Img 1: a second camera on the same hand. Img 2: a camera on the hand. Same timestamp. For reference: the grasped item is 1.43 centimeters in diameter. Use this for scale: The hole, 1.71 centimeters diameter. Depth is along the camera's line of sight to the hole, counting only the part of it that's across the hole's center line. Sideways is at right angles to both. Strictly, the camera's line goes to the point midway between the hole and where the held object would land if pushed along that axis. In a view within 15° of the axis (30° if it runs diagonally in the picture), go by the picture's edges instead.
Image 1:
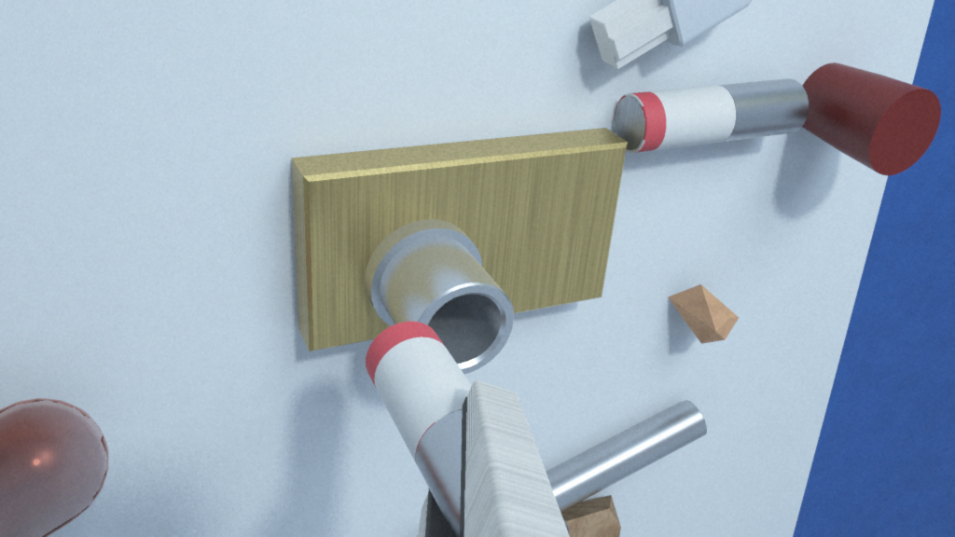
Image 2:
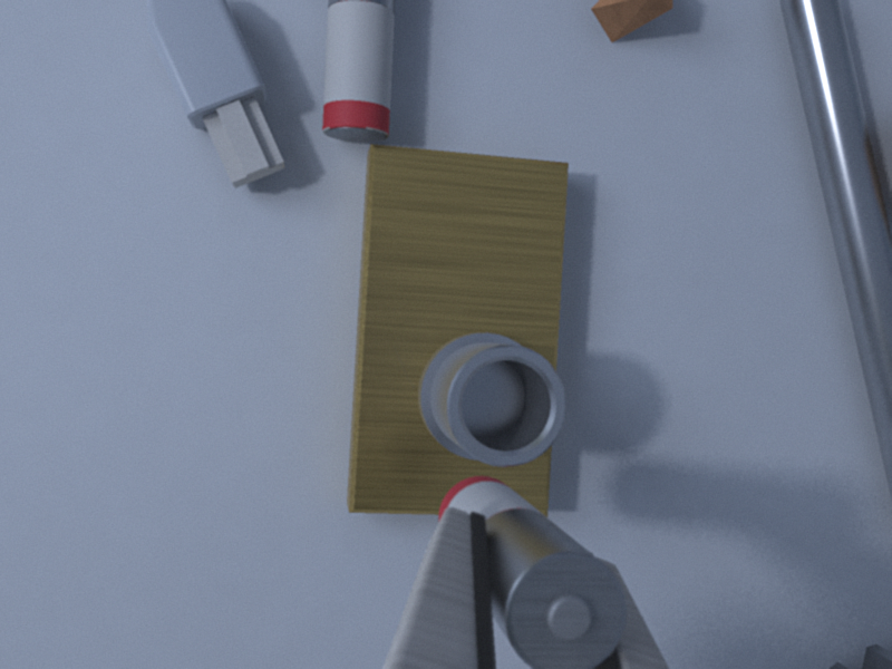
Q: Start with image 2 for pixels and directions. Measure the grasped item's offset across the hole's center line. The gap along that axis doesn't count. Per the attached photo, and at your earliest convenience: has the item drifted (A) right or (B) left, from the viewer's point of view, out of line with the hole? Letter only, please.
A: B

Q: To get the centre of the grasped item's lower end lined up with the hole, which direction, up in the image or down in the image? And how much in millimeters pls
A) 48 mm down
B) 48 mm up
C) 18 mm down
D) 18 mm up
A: D
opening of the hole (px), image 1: (465, 331)
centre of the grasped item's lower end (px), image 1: (402, 353)
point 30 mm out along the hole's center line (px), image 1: (531, 421)
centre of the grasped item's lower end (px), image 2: (479, 517)
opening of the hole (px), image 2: (507, 406)
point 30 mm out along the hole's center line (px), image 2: (554, 424)
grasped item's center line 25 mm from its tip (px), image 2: (514, 556)
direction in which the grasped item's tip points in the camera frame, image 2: [-0.16, -0.01, 0.99]
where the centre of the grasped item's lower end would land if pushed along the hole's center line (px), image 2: (466, 502)
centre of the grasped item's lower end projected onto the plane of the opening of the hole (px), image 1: (381, 319)

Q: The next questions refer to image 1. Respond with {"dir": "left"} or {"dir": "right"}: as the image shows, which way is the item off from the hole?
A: {"dir": "left"}

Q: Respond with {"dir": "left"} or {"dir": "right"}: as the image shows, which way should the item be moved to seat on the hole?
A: {"dir": "right"}
